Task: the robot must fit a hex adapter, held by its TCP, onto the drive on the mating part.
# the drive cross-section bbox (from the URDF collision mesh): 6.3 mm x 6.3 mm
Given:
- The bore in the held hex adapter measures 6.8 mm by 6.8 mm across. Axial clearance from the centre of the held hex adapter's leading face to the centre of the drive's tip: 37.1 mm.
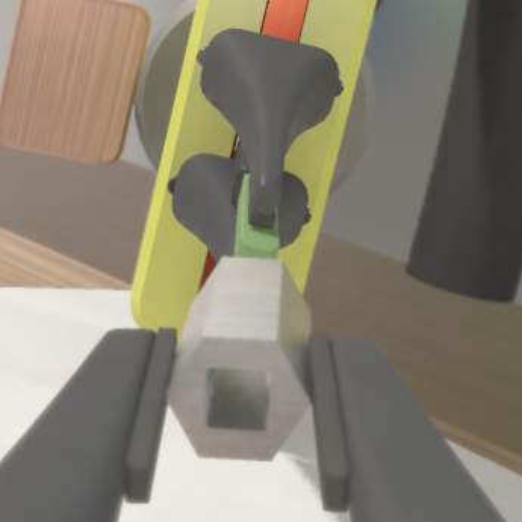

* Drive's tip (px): (256, 260)
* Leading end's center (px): (250, 307)
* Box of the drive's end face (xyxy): [236, 241, 275, 279]
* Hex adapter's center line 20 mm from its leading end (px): (243, 358)
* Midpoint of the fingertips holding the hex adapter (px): (242, 346)
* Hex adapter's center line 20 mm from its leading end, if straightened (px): (249, 360)
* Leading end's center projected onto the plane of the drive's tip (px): (252, 236)

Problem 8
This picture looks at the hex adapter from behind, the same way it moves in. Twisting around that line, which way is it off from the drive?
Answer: Counterclockwise.

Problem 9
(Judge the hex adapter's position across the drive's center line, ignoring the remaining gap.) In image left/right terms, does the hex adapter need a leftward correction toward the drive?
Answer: No

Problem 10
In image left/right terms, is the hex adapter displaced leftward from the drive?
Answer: Yes

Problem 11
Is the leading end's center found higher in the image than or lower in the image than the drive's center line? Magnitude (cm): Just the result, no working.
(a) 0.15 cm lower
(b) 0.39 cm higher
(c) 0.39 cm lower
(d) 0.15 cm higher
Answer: b

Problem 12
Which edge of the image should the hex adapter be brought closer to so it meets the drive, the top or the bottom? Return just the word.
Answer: bottom
